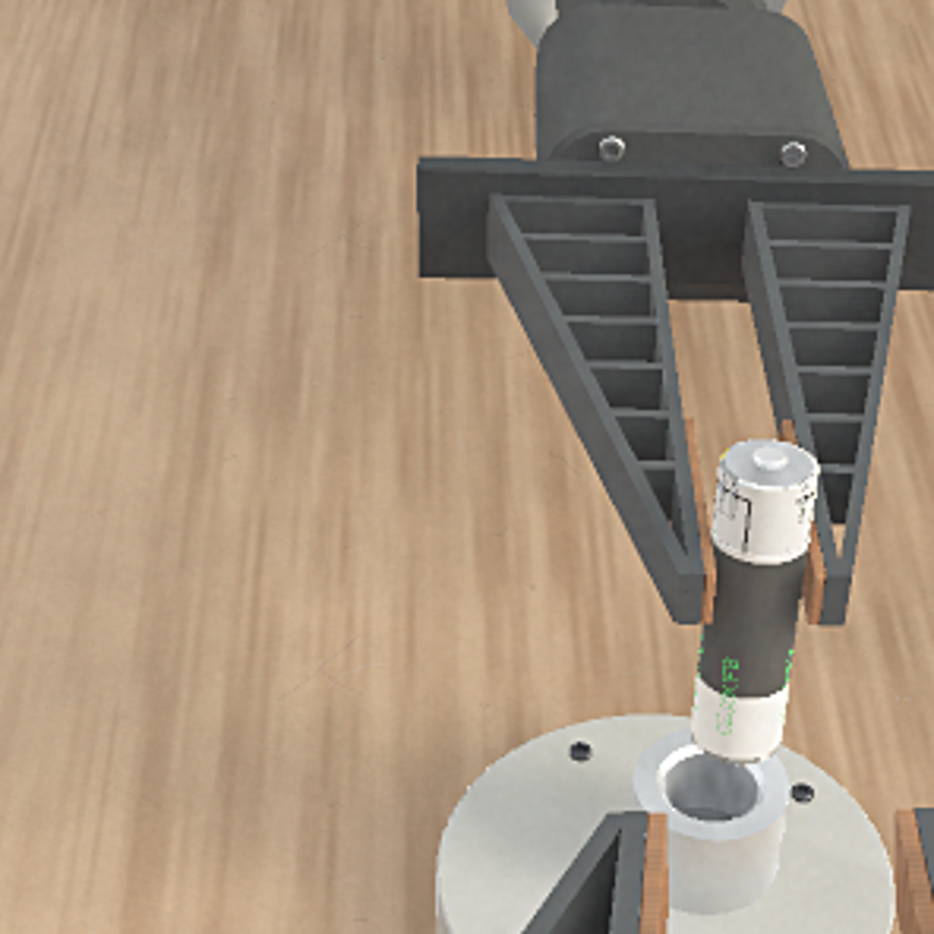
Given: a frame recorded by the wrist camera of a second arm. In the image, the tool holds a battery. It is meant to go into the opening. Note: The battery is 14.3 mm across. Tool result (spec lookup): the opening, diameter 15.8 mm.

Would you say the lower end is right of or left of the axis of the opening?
Right

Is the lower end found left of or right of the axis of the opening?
Right

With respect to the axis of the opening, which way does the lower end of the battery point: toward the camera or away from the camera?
Toward

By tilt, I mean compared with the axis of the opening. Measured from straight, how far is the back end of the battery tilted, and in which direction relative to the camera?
6°, away from the camera

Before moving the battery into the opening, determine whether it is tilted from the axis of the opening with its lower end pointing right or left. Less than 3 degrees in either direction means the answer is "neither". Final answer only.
neither

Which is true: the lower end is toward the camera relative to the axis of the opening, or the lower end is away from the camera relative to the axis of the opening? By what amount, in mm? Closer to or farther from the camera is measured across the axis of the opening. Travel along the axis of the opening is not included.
4 mm toward

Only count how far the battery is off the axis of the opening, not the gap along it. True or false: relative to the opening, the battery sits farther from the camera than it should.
False
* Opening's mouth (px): [711, 782]
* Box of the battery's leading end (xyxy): [690, 711, 780, 766]
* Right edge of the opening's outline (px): [759, 789]
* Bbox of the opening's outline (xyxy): [663, 749, 759, 817]
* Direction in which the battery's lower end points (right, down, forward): [-0.05, 0.79, 0.61]
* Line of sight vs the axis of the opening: 45 degrees
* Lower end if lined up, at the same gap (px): [720, 718]
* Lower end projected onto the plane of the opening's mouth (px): [726, 802]
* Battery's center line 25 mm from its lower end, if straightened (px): [752, 618]
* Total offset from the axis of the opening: 5 mm
